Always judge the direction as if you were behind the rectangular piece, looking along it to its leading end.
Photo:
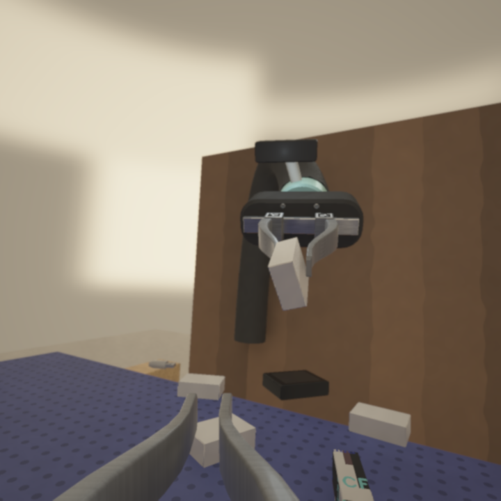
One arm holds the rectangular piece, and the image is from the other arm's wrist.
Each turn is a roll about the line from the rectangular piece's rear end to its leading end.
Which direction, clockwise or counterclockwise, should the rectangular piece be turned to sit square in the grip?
counterclockwise
